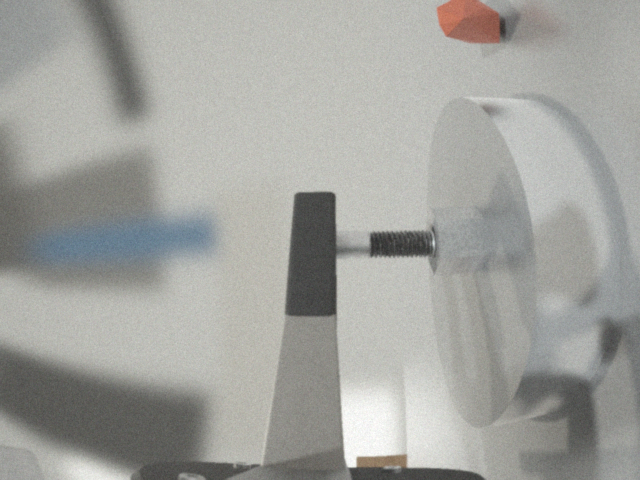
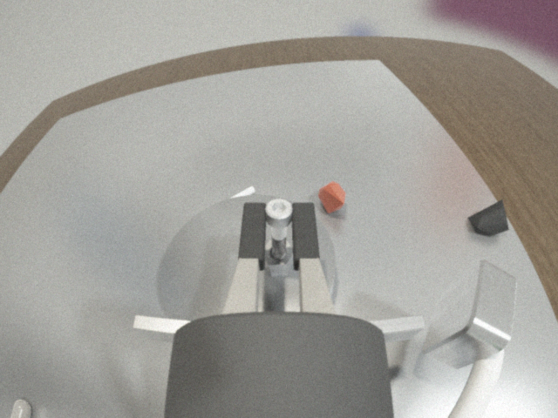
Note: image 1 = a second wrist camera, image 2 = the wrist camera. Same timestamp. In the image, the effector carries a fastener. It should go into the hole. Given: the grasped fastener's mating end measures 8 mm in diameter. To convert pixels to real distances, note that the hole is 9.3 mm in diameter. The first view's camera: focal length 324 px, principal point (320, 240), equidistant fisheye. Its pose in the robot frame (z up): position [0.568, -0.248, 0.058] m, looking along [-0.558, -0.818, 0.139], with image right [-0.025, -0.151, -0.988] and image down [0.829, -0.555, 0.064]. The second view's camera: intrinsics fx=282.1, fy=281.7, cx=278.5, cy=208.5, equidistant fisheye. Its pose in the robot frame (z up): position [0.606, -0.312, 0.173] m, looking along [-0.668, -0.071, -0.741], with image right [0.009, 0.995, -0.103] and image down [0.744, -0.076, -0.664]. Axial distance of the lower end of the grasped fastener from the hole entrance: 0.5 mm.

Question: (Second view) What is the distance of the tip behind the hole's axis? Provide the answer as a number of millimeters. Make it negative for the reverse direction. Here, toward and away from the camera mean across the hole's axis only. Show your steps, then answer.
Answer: The second view: tip at (278, 253), hole at (277, 252)
The first view: tip at (431, 243), hole at (432, 241)
Let g be the gap along the axis, d the offset away from the second view's camera, and s the offset to the right in the second view
s ≈ 0.7 mm
In the second view it looks -0.8 mm out along the axis: 0.55 g + 0.83 d = -0.8
In the first view it looks 0.2 mm out along the axis: 0.98 g + 0.14 d - 0.15 s = 0.2
Solving: g = 0.5 mm, d = -1.3 mm
Final answer: -1.3
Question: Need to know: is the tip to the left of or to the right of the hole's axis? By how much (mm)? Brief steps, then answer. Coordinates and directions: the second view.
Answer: Tip at (278, 253), hole at (277, 252)
Gap along the axis ≈ 0.5 mm
Pushed straight in, it lands at (279, 253)
Its miss has a component of 1.2 px to the right
Scale that way ≈ 1.75 px/mm
Offset = 1.2 / 1.75 = 0.7 mm
Final answer: 0.7 mm right
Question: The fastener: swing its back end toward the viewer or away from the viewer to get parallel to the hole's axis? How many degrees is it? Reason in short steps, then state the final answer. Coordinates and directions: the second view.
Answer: Tip at (278, 253)
30 mm back along its center line: (278, 219)
If it were straight, that would be at (272, 219)
The difference has a component of 1.0 px toward the viewer
At about 1.57 px/mm, that's 1.0 / 1.57 = 0.6 mm
Its back end leans asin(0.6 / 30) = 1° that way, so its tip points away from the viewer
Final answer: 1 degree away
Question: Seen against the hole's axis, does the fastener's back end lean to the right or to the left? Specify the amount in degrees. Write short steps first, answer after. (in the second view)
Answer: Tip at (278, 253)
30 mm back along its center line: (278, 219)
If it were straight, that would be at (272, 219)
The difference has a component of 6.3 px to the right
At about 2.06 px/mm, that's 6.3 / 2.06 = 3.1 mm
Its back end leans asin(3.1 / 30) = 6° that way, so its tip points to the left
Final answer: 6 degrees right
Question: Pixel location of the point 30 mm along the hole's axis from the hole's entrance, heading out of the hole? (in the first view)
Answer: (329, 248)
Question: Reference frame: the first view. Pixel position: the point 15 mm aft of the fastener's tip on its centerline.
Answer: (380, 244)
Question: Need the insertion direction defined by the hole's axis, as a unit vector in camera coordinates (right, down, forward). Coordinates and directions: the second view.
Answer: [0.10, 0.66, 0.74]
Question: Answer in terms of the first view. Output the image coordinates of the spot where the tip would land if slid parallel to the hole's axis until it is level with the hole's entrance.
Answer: (433, 243)
